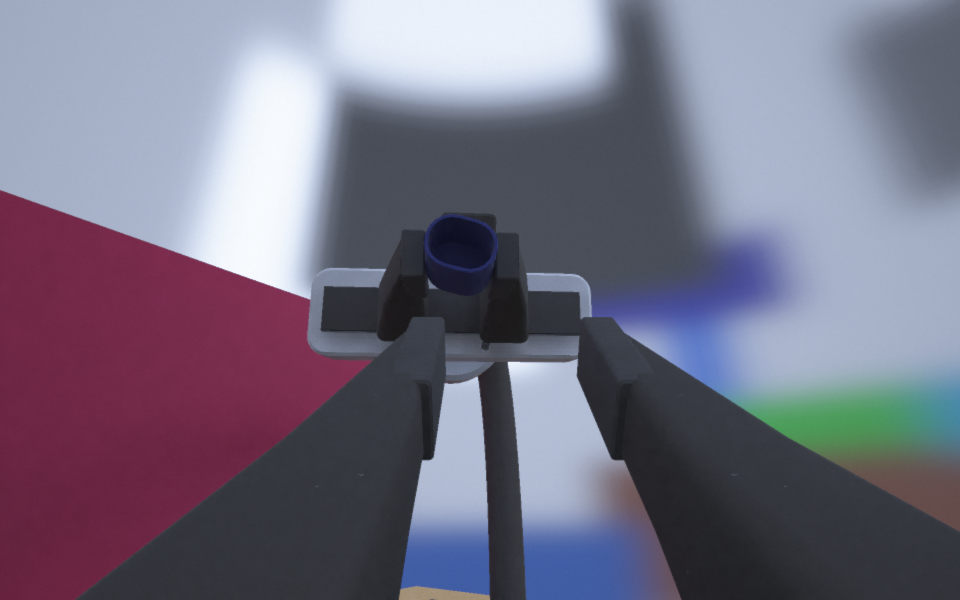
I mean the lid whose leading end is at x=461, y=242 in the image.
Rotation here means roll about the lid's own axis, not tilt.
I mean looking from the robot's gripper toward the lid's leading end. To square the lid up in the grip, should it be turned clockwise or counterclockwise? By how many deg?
clockwise, 15.0 degrees
